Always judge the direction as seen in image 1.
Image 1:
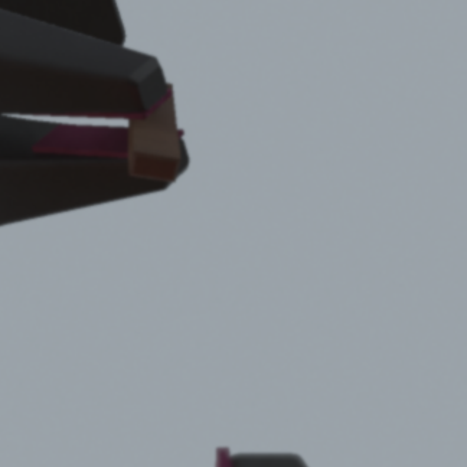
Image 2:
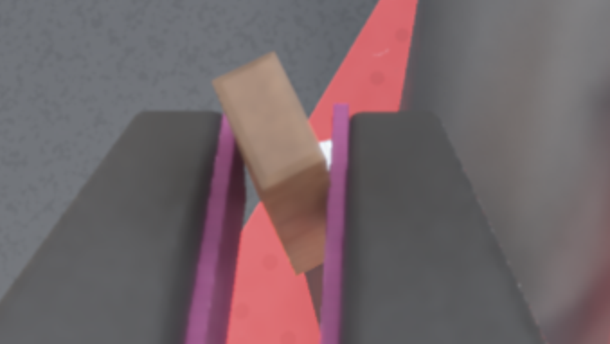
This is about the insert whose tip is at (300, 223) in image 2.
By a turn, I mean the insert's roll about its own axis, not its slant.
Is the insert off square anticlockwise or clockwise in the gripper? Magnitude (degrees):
clockwise, 27°
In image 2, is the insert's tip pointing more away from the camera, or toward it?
away
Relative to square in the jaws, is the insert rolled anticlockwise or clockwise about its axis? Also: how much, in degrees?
clockwise, 27°
